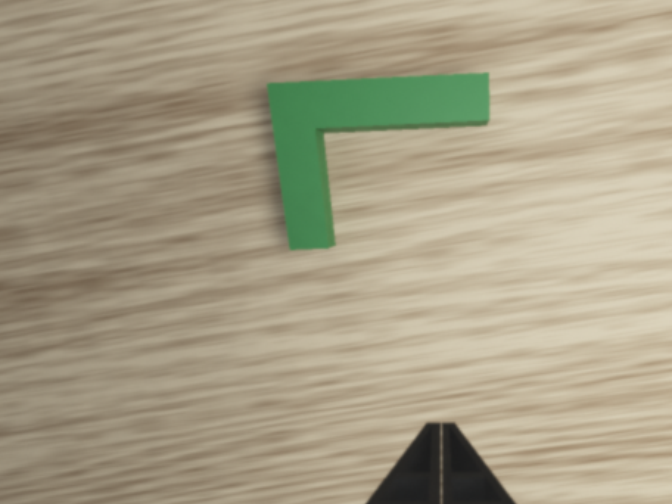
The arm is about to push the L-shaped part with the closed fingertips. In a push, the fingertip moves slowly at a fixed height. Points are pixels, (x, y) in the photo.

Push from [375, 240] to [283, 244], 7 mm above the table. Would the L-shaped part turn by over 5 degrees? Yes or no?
Yes
